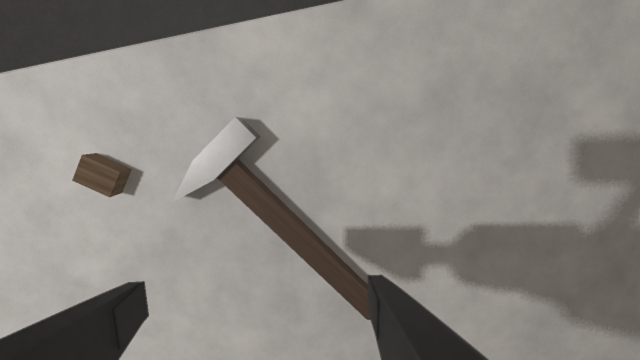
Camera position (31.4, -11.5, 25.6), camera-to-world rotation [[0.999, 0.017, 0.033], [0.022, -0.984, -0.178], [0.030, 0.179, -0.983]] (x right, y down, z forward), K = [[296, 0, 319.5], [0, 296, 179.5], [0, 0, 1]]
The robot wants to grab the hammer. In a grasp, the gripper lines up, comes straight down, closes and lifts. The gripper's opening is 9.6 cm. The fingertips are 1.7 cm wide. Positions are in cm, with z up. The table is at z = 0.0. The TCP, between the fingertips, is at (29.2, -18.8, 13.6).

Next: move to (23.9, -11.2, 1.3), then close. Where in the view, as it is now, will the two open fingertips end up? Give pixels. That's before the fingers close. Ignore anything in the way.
(155, 120) and (277, 118)

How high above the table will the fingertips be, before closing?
1.3 cm

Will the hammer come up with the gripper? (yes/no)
no

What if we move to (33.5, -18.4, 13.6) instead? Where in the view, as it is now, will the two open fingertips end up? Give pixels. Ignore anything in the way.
(245, 289) and (462, 283)

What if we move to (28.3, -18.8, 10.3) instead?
(162, 261) and (338, 256)
